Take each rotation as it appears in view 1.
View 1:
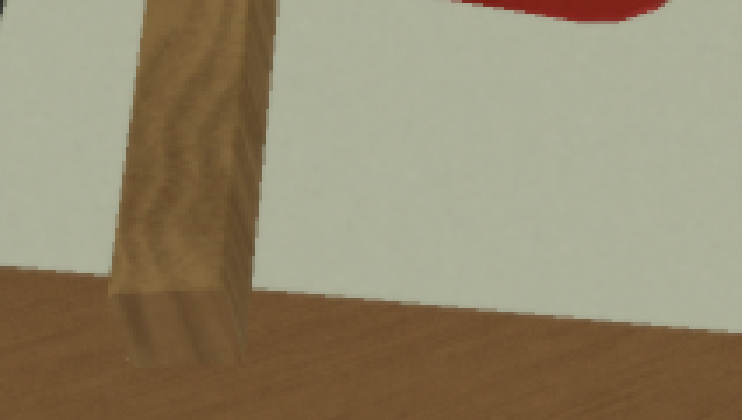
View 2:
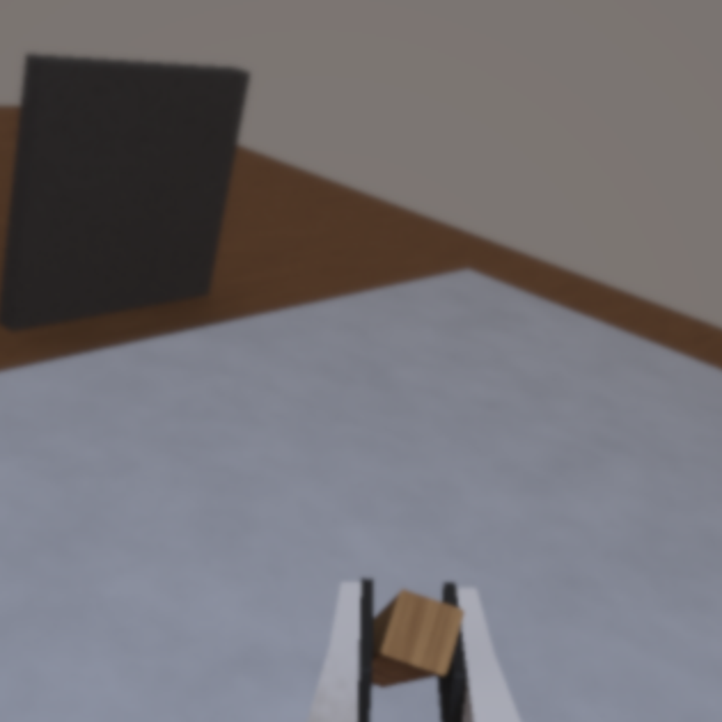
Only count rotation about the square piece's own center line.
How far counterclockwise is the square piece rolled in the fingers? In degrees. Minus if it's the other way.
16
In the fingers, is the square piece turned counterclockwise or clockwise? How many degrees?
Counterclockwise, 16°
